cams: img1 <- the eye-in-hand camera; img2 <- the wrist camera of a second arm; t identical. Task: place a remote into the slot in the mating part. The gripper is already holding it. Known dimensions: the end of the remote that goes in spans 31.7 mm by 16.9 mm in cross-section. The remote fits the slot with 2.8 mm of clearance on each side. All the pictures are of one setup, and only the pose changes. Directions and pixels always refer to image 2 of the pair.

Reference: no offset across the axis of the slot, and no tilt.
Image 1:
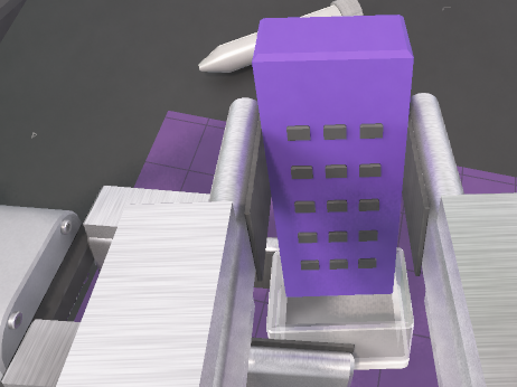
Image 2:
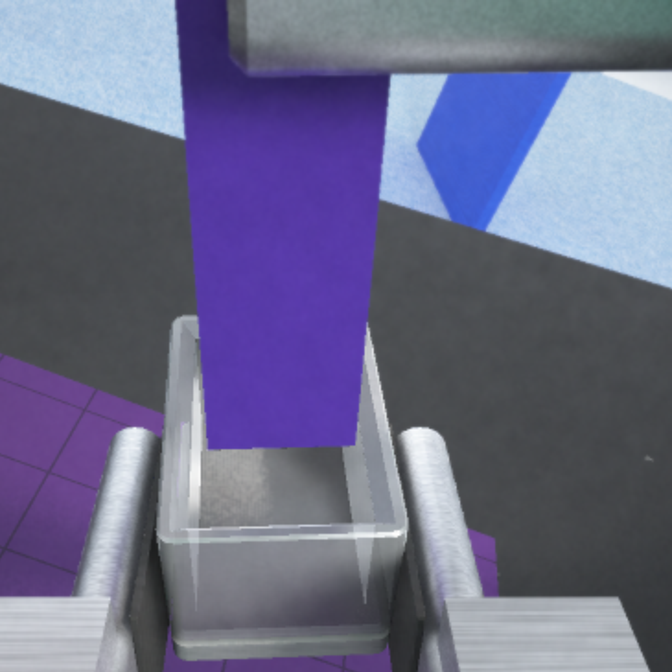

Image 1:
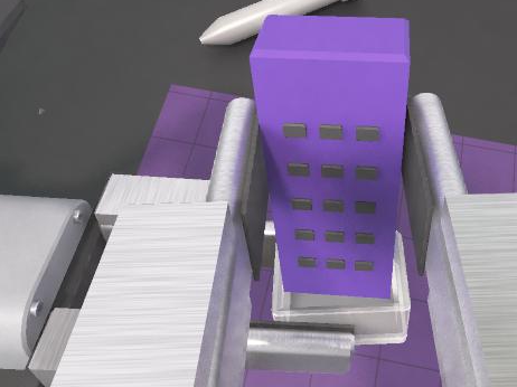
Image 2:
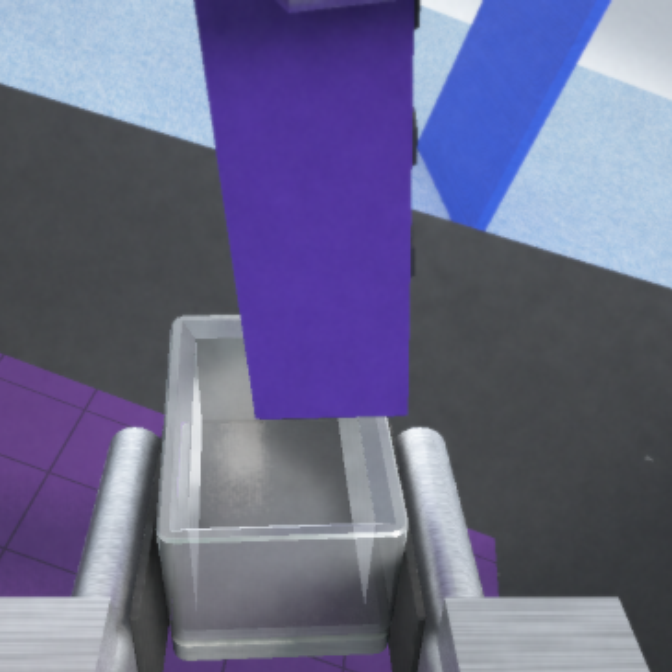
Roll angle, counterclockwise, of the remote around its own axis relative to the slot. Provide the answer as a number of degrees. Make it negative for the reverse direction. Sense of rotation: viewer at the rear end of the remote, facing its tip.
-6.4

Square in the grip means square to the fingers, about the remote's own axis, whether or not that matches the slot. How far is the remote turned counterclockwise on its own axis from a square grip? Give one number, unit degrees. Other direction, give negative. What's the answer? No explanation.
-6.4

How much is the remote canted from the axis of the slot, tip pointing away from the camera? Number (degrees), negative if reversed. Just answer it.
-0.7

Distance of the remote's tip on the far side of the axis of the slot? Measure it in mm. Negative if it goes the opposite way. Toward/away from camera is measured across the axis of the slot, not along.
+0.6

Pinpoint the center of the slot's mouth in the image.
(275, 409)

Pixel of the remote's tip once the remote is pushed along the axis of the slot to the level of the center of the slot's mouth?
(329, 408)

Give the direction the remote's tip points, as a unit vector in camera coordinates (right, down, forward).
[0.09, 0.72, 0.69]

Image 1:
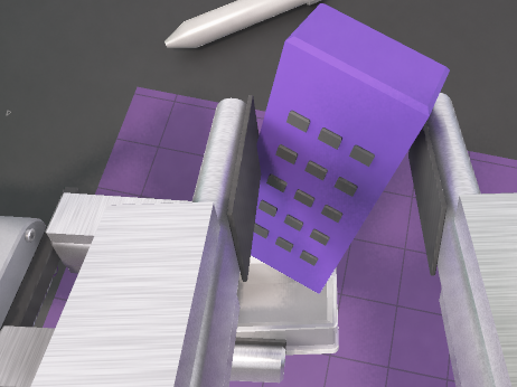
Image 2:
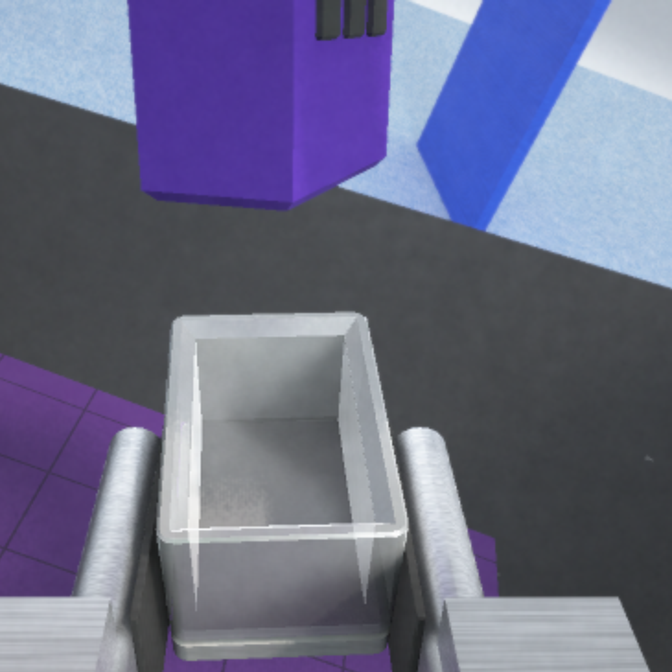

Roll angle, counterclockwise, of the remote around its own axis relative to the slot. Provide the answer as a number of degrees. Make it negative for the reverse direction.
-25.4

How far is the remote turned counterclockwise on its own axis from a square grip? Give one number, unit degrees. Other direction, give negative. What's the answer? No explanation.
-25.2

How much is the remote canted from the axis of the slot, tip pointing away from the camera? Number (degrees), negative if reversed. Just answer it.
-17.3

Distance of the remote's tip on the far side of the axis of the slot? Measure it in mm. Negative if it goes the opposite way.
+6.7

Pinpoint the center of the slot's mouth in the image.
(275, 409)

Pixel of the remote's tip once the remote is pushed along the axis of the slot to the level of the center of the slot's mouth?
(275, 377)

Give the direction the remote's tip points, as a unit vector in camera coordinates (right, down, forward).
[0.00, 0.89, 0.46]

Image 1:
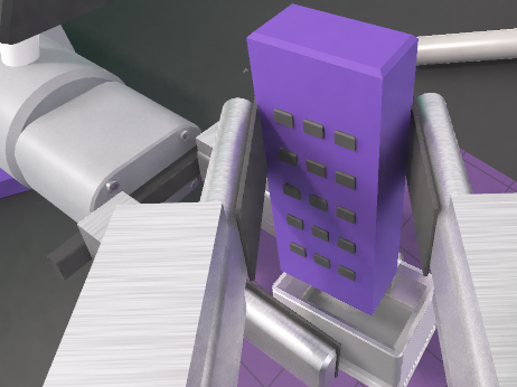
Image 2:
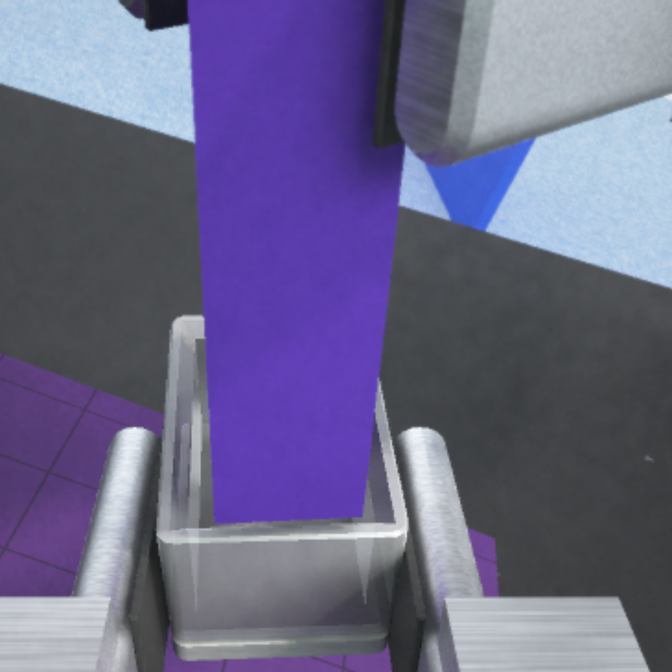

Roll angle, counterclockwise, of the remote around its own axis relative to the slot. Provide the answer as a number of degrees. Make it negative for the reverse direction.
+2.0

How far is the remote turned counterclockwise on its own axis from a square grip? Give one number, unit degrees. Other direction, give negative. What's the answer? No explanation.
-31.2

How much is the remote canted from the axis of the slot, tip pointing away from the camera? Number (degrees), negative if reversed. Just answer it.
-2.6

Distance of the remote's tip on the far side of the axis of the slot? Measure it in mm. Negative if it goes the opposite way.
-6.2

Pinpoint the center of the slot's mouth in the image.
(275, 409)

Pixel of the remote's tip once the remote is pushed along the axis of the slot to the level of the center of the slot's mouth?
(277, 441)

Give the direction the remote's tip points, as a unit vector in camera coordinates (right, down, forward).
[-0.01, 0.74, 0.67]
